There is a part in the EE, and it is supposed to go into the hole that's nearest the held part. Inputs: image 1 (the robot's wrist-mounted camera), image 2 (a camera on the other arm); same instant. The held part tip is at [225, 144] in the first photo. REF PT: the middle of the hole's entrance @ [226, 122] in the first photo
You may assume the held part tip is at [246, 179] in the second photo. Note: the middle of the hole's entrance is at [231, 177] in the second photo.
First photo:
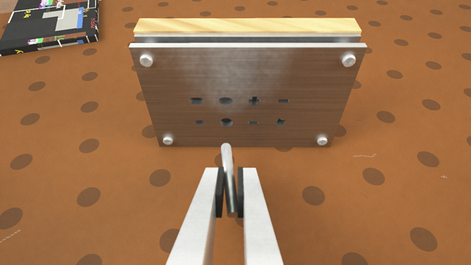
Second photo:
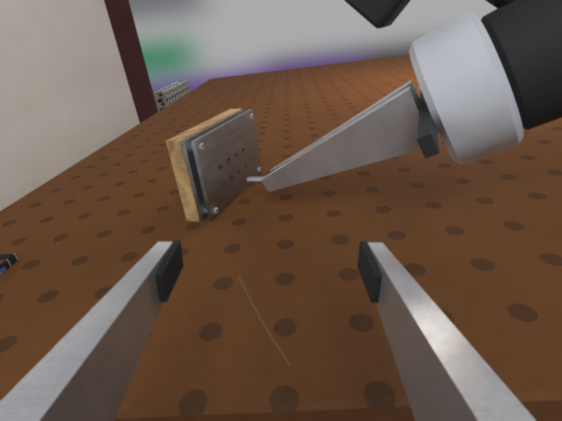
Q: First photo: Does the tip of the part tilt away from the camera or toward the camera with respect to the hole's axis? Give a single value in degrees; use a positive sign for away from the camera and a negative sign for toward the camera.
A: 0.0

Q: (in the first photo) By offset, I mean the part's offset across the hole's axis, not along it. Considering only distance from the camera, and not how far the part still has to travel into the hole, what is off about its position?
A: It is too far from the camera

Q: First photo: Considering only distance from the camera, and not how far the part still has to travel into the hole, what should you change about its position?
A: Move it closer to the camera

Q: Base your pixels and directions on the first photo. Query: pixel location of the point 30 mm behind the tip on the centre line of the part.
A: [231, 203]

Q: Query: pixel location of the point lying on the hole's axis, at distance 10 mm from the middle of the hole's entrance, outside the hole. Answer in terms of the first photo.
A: [225, 138]

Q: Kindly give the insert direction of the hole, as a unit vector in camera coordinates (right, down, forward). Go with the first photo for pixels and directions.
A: [0.01, -0.74, 0.67]

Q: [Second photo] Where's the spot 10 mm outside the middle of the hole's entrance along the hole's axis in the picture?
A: [243, 178]

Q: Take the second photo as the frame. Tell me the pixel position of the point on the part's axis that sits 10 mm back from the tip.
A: [259, 179]

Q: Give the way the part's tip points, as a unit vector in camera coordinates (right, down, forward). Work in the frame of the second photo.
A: [-0.96, -0.02, 0.27]

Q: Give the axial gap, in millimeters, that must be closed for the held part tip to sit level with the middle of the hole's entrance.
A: 13 mm

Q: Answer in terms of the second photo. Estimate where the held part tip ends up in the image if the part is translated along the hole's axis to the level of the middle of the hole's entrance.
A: [231, 179]

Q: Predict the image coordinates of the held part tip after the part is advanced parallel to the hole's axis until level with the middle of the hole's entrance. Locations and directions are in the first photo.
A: [226, 124]

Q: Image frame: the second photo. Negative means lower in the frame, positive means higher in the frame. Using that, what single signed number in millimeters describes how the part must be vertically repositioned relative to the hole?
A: +1 mm

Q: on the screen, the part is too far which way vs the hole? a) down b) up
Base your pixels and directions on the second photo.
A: a
